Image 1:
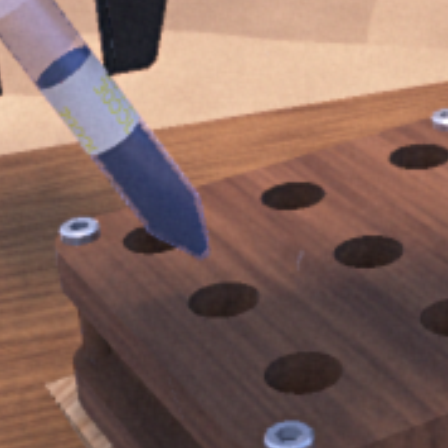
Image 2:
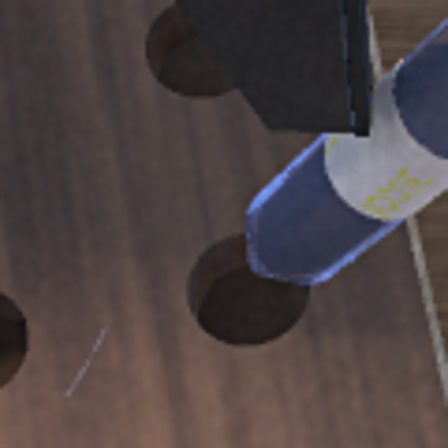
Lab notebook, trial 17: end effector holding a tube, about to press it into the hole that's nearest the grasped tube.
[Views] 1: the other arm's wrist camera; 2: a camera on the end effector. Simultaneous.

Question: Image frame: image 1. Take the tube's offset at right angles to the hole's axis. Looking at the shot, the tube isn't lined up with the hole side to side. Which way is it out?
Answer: Left

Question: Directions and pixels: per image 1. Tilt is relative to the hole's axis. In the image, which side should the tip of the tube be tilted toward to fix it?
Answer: Left

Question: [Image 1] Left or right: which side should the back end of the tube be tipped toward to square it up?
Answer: Right

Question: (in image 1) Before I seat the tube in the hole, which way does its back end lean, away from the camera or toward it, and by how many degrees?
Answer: Toward the camera, by 4 degrees.

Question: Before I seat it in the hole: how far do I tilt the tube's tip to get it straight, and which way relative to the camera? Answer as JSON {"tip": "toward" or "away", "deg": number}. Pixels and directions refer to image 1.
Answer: {"tip": "toward", "deg": 4}
